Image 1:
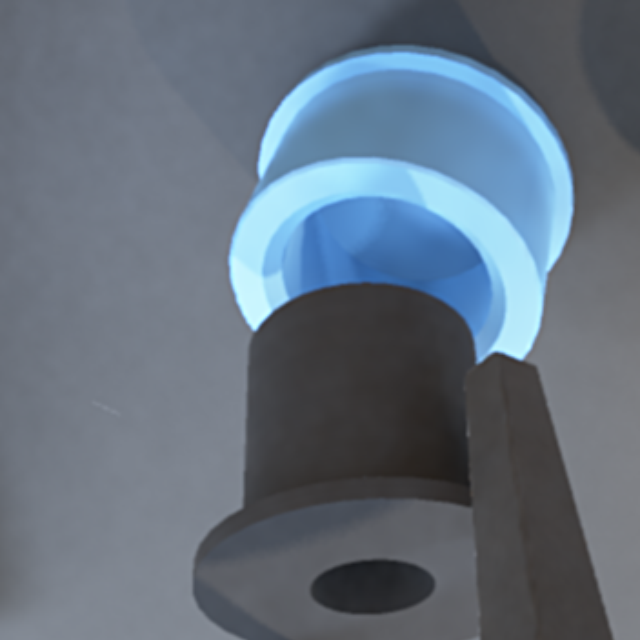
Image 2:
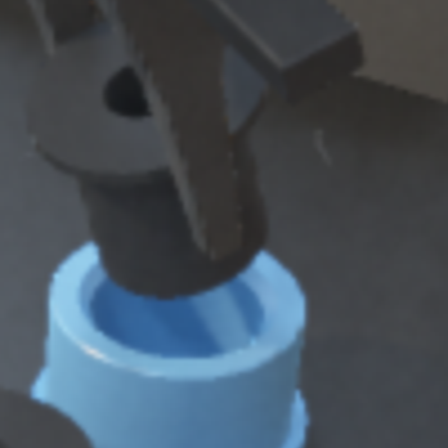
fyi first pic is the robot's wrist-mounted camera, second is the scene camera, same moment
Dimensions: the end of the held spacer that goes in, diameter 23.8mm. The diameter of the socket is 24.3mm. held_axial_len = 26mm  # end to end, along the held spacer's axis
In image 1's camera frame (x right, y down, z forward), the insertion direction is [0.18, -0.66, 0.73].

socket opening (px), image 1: [382, 295]
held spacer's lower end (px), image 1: [362, 356]
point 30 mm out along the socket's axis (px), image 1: [318, 500]
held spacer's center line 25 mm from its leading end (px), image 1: [372, 574]
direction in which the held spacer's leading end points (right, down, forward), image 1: [-0.06, -0.79, 0.61]
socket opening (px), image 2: [178, 299]
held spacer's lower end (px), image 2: [183, 237]
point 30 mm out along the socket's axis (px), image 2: [194, 111]
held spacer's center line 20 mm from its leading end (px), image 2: [154, 125]
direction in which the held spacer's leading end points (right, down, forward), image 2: [0.21, 0.58, 0.79]
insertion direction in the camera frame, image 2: [-0.06, 0.70, 0.71]
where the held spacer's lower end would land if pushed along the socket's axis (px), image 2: [177, 298]
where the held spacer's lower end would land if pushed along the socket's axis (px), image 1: [381, 296]
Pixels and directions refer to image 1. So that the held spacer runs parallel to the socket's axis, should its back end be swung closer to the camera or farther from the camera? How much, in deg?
closer, 7°
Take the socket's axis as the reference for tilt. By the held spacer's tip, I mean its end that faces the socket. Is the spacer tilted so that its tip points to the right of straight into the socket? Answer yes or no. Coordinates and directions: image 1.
no
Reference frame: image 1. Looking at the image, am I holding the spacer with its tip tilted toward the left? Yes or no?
Yes
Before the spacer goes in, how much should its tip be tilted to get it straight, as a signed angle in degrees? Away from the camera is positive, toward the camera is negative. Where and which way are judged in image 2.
-9°
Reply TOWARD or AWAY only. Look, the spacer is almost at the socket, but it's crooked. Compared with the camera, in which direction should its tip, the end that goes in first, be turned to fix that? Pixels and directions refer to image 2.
TOWARD
